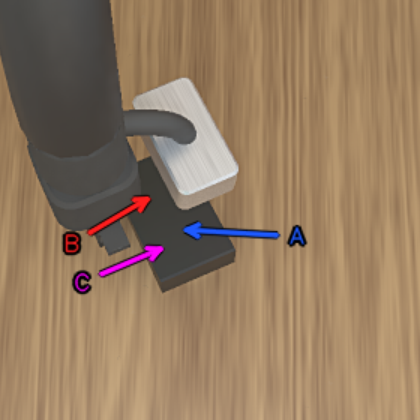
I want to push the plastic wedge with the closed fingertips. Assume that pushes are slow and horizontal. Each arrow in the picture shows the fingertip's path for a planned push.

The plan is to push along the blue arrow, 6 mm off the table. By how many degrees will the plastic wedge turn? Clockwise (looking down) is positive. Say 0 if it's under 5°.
0
